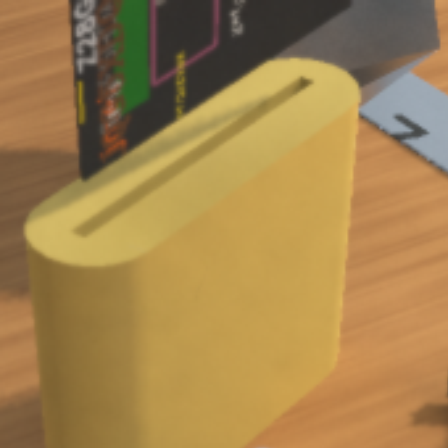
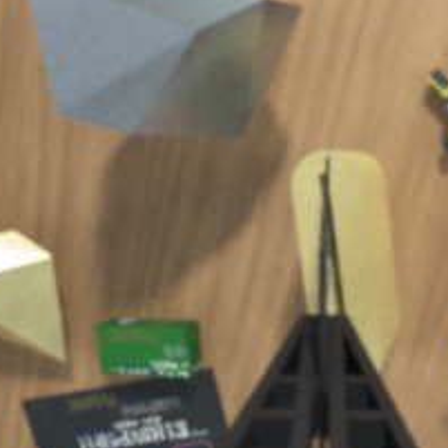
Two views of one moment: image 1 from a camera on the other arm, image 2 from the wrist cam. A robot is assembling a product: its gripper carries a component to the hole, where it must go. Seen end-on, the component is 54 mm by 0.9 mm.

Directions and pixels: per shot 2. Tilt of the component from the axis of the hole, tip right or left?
left
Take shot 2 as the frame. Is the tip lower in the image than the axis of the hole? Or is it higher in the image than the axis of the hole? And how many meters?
higher, 0.0054 m
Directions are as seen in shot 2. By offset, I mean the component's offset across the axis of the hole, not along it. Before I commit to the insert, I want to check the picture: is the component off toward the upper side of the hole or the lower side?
It's off toward the upper side in the picture.
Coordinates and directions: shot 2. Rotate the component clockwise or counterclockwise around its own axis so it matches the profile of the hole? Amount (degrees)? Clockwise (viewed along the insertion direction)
counterclockwise, 9 deg
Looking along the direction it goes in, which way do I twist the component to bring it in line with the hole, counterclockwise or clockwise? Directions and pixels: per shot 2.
Twist it 9° counterclockwise.
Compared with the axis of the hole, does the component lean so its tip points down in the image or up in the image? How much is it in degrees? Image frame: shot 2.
up, 9 deg
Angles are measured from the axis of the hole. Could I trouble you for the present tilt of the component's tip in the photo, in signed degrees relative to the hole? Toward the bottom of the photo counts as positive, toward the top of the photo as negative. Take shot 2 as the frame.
-9°
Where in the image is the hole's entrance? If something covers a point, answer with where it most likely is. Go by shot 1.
[199, 152]
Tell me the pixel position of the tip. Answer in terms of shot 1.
[220, 90]
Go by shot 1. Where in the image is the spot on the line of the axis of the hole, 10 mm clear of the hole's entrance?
[199, 87]
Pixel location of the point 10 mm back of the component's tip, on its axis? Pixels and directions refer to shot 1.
[222, 33]
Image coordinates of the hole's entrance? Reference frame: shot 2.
[335, 274]
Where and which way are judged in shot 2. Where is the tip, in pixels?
[326, 258]
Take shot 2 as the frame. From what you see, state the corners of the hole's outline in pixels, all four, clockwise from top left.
[318, 173], [327, 172], [352, 369], [343, 369]
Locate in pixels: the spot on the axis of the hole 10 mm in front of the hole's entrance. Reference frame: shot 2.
[328, 280]
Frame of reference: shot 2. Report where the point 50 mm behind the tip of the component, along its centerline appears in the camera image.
[324, 328]
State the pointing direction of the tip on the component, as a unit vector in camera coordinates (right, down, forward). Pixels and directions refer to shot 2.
[0.02, -0.39, 0.92]
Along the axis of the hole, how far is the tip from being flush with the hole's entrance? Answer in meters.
0.0072 m
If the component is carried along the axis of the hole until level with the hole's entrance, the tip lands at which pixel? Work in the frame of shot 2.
[332, 255]
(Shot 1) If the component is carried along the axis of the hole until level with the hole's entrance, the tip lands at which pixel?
[219, 136]
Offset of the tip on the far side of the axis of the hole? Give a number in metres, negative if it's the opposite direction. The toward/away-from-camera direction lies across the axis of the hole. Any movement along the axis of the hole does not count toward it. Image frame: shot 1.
+0.0046
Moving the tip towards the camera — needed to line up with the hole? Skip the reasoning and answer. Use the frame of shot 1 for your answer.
yes
